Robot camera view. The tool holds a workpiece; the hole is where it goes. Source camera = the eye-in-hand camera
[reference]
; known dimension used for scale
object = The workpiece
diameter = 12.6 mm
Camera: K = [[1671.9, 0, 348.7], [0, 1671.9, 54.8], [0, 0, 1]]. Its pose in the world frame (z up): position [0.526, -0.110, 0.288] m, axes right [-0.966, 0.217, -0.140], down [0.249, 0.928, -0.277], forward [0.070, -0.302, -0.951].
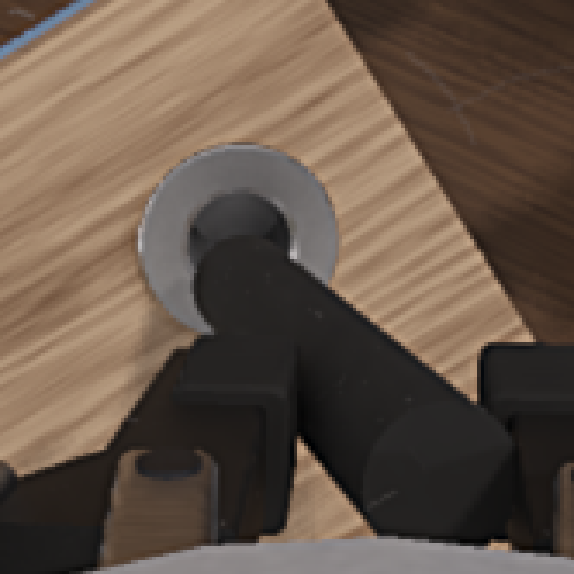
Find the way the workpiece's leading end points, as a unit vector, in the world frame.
[0.30, -0.40, -0.87]
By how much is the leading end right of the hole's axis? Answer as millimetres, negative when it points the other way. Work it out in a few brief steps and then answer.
Leading end at (243, 285), hole at (240, 244)
Gap along the axis ≈ 22.3 mm
Pushed straight in, it lands at (238, 246)
Its miss has a component of 1.9 px left
Scale that way ≈ 7.4 px/mm
Offset = 1.9 / 7.4 = 0.3 mm
Final answer: -0.3
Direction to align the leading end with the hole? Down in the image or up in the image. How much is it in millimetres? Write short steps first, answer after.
Leading end at (243, 285), hole at (240, 244)
Gap along the axis ≈ 22.3 mm
Pushed straight in, it lands at (238, 246)
Its miss has a component of 1.9 px down in the image
Scale that way ≈ 7.26 px/mm
Offset = 1.9 / 7.26 = 0.3 mm
Final answer: up, 0.3 mm
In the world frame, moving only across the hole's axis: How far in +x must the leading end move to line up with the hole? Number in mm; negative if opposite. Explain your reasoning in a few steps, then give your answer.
Move right ≈ 0.3 mm, along [-0.96, 0.18, -0.23]
Move down in the image ≈ -0.3 mm, along [0.25, 0.89, -0.37]
x: 0.3 × -0.96 + -0.3 × 0.25 = -0.4 mm
Final answer: -0.4
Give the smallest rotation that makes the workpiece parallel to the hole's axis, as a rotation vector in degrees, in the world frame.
[0, 8, -4]
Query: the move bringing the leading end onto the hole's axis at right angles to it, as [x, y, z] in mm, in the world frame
[-0.3, -0.2, 0.0]
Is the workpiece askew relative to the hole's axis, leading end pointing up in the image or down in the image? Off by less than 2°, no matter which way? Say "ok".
down
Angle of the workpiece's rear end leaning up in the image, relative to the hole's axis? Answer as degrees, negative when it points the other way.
3
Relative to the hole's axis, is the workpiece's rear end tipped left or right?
right
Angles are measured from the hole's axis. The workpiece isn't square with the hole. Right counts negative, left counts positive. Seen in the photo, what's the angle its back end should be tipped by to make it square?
9°
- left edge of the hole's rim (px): (187, 245)
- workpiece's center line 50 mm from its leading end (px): (344, 385)
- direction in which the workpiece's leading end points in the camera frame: [-0.25, -0.05, 0.97]
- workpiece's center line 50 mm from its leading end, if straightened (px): (260, 414)
